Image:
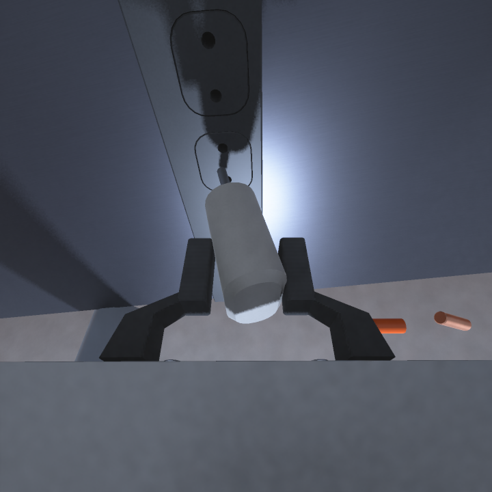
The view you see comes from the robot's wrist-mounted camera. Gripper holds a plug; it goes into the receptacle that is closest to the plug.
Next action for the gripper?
Swing the plug's rear end 14 deg left, pivoting on its leading end. Roll it 2 deg counterclockwise, as seen from its rear end. Shift the plug 3.3 mm toward the camera. Then guide it straight in.

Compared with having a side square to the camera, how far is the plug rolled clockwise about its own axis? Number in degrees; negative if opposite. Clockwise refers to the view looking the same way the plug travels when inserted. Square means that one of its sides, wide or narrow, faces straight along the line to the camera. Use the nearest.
+8

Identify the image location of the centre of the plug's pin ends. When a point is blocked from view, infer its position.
(223, 186)

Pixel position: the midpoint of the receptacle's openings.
(225, 164)

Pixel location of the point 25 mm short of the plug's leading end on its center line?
(233, 222)

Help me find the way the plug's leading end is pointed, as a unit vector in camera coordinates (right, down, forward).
[-0.24, -0.77, 0.59]

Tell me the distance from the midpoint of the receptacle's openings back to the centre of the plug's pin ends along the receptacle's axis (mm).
13.6

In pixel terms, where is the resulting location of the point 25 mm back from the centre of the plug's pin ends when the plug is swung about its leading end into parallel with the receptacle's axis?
(219, 222)
